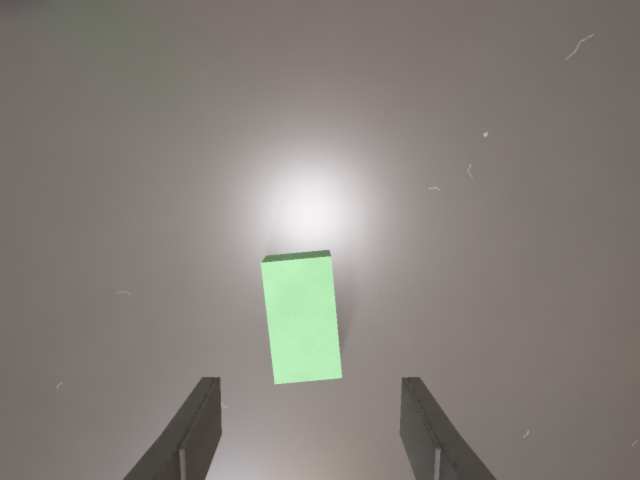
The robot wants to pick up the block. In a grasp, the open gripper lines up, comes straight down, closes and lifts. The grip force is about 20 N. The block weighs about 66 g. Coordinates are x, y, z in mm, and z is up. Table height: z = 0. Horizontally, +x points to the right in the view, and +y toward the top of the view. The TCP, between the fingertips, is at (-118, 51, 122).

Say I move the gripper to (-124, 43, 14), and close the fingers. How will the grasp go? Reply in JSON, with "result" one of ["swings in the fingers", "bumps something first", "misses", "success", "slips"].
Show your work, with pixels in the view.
Open fingertips: (254, 316) and (350, 316)
Their height above the table: 14 mm
Way in: clear.
The fingers overlap it by 10 mm from their tips.
Width at the pads: 42 mm
Once gripped, the pads press on it about 5° from head-on.
Weight: about 66 g
Center of mass: (302, 314), 1 mm horizontally from the middle of where it's gripped
The pads can hold that.
Answer: {"result": "success"}

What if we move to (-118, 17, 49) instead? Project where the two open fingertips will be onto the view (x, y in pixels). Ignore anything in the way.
(256, 386) and (367, 386)

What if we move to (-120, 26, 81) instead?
(242, 404) and (374, 404)

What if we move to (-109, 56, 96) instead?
(259, 356) and (409, 356)
